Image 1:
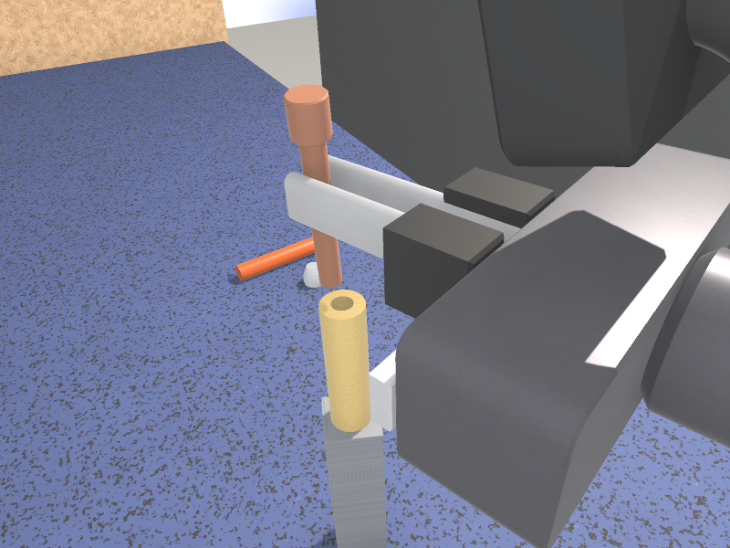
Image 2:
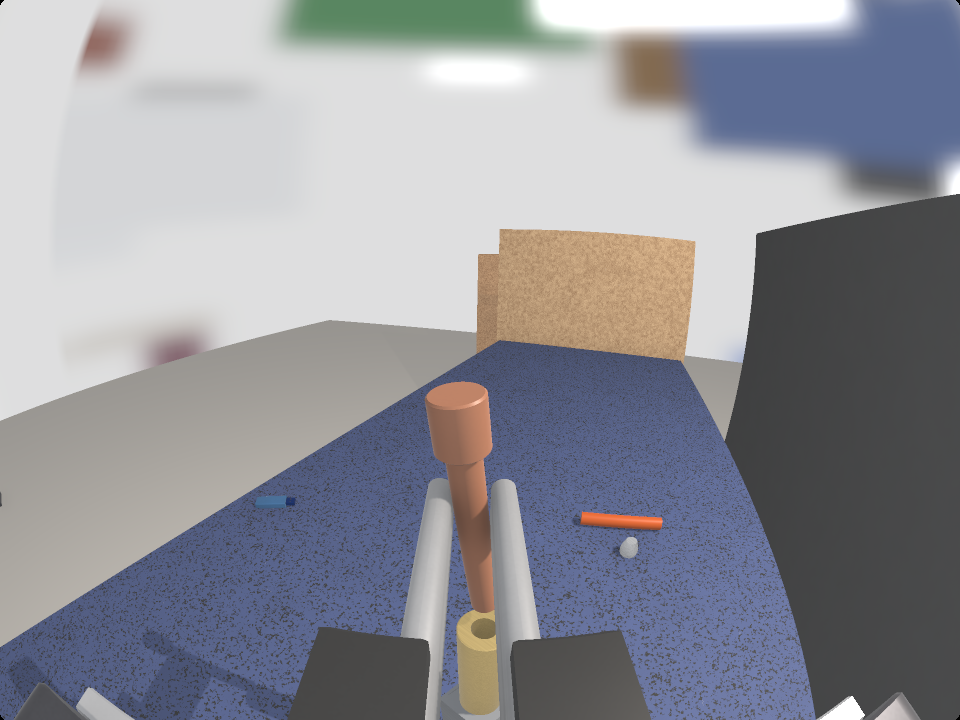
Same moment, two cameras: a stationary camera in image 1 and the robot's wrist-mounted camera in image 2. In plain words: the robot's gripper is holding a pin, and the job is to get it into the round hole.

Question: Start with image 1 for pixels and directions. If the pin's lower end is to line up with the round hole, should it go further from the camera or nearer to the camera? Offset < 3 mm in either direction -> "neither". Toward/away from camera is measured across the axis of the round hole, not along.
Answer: nearer
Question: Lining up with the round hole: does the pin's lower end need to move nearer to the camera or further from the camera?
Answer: nearer
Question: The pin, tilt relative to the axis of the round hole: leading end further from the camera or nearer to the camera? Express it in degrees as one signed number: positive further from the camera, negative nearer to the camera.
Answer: 7
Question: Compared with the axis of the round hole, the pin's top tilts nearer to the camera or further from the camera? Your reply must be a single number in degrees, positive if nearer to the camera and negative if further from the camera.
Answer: 7
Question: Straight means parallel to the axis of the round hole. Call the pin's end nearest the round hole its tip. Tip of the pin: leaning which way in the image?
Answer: Right
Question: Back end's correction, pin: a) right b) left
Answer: a
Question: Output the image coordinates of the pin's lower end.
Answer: [331, 281]
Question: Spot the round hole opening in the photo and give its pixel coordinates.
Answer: [342, 303]
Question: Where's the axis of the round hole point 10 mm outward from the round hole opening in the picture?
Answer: [340, 283]
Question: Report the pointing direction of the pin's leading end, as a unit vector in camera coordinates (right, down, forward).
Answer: [0.06, 0.73, 0.68]
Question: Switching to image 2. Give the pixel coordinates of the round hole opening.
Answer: [484, 628]
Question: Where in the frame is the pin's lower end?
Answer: [484, 603]
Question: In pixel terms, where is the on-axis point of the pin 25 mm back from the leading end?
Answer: [478, 558]
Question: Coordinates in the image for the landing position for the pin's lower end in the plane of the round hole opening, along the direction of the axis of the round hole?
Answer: [484, 616]
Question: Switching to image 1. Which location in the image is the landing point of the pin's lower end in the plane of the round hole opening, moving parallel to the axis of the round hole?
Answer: [332, 298]
